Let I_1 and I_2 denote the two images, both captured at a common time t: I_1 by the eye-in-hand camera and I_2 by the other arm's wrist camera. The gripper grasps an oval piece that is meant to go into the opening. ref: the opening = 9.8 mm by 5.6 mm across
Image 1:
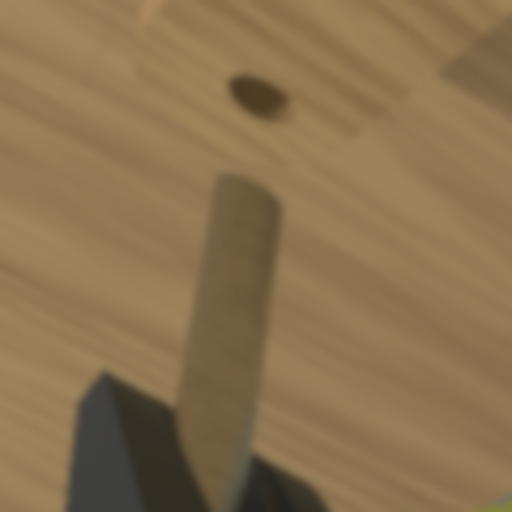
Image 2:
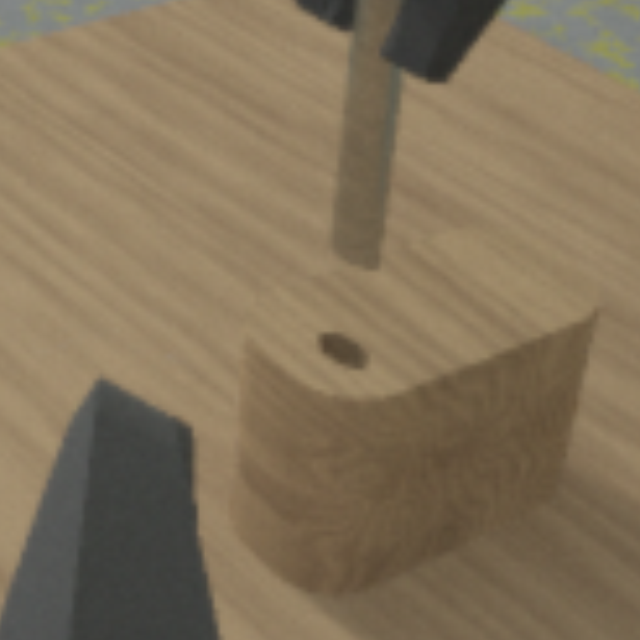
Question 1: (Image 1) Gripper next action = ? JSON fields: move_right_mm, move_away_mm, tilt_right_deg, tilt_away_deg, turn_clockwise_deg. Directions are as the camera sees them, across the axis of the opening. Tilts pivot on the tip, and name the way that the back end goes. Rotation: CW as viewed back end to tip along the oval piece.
{"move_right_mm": 0.0, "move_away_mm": 0.0, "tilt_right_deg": 0, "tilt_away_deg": 0, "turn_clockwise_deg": 0}
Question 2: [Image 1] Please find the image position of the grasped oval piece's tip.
(249, 195)
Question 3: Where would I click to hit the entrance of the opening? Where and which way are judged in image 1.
(262, 100)
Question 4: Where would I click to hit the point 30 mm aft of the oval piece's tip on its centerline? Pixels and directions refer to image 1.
(215, 417)
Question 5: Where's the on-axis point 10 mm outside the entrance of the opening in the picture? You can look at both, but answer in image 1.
(254, 158)
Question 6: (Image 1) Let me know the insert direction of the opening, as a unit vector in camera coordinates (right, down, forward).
[0.22, -0.78, 0.59]
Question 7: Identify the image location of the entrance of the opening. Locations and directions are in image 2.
(343, 350)
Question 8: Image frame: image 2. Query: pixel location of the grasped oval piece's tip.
(354, 253)
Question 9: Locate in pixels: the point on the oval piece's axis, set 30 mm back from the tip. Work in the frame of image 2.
(377, 50)
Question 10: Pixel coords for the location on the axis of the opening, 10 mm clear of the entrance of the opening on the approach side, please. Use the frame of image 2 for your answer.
(350, 290)
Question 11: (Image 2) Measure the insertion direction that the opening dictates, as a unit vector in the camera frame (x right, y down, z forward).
[-0.06, 0.77, 0.64]
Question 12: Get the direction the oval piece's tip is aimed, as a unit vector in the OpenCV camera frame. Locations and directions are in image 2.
[-0.06, 0.77, 0.64]
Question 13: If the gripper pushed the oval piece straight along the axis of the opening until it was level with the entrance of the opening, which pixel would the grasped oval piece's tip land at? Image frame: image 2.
(343, 350)
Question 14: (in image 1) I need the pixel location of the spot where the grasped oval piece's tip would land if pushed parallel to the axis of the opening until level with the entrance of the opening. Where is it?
(262, 100)
